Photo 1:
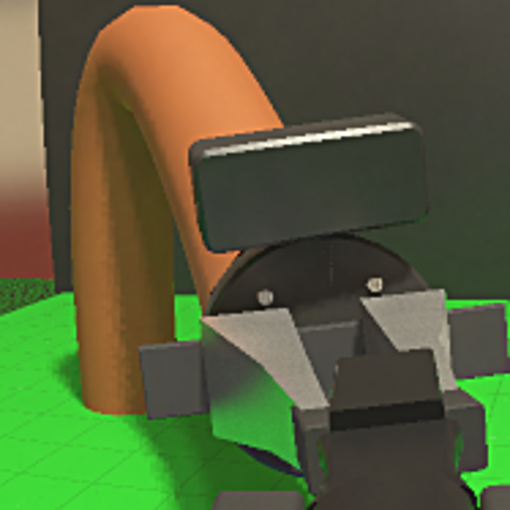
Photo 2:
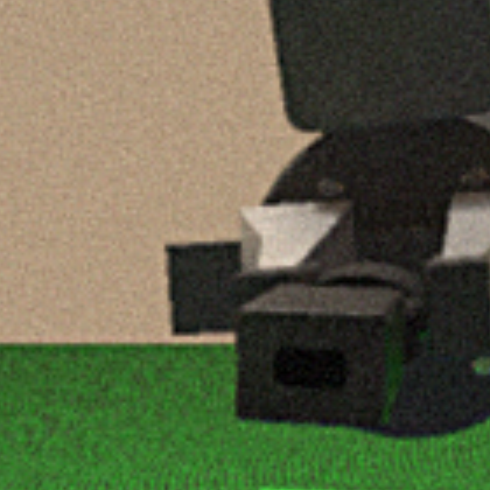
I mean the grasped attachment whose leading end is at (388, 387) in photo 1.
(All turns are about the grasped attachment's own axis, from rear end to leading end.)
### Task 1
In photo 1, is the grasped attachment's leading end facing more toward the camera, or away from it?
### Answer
Away
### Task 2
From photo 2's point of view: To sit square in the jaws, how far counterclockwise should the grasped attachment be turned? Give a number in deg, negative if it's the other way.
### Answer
5
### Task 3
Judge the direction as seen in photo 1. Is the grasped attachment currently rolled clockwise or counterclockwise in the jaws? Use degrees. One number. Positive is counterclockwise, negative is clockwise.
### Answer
5
